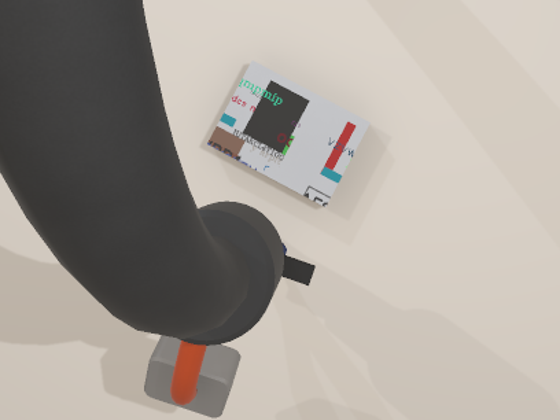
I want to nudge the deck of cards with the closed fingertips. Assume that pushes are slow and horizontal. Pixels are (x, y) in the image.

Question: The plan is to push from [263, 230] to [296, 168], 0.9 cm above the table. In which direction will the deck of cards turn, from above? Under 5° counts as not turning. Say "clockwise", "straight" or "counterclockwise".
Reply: counterclockwise
